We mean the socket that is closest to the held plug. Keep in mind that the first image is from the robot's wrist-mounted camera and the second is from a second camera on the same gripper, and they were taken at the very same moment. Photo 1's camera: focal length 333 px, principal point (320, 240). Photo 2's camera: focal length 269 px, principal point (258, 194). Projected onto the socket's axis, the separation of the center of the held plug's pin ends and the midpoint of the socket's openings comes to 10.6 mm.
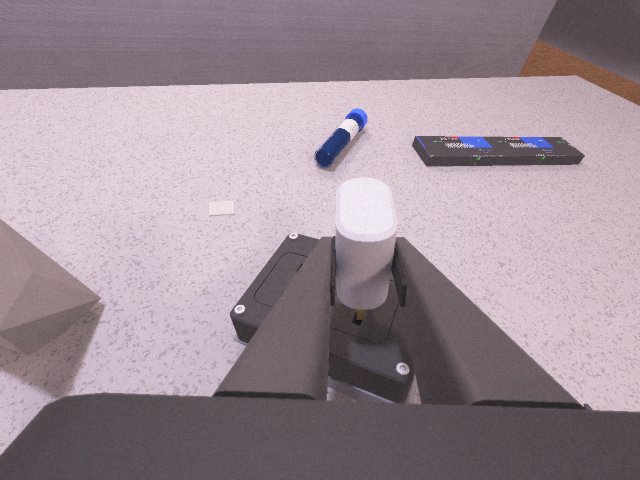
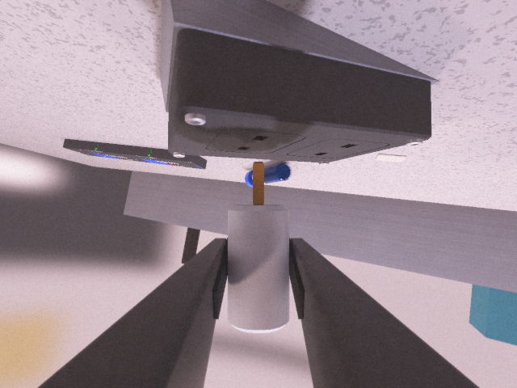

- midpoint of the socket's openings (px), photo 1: (364, 303)
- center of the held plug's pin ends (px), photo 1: (359, 297)
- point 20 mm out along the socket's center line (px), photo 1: (366, 278)
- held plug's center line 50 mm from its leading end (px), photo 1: (364, 222)
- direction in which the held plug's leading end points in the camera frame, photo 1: [0.04, 0.74, 0.67]
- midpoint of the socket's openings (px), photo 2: (251, 143)
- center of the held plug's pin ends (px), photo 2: (258, 166)
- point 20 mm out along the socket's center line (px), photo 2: (251, 189)
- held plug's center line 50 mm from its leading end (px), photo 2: (258, 286)
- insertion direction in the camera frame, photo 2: [0.00, -1.00, 0.03]
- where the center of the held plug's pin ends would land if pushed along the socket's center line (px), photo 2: (258, 141)
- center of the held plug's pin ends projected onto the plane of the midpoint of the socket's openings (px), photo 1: (358, 309)

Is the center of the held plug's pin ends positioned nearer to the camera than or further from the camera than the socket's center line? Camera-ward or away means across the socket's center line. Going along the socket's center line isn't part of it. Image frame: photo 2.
nearer

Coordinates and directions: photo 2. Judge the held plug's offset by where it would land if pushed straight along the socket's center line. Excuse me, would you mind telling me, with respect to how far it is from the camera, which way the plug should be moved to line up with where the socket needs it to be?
Farther from the camera

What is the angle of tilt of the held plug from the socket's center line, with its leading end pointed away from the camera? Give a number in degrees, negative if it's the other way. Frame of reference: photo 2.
0

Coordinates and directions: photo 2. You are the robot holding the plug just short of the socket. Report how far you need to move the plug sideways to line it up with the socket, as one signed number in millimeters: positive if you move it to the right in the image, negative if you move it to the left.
-3.1 mm

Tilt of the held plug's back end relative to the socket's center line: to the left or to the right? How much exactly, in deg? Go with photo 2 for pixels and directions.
0°

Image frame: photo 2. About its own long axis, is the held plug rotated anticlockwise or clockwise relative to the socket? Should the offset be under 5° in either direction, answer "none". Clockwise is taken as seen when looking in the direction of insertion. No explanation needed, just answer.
anticlockwise

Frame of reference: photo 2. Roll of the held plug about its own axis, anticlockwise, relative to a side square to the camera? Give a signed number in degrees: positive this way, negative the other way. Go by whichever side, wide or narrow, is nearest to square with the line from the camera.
0

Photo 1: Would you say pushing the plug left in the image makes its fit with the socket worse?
Yes

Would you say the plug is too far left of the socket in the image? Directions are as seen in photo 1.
Yes
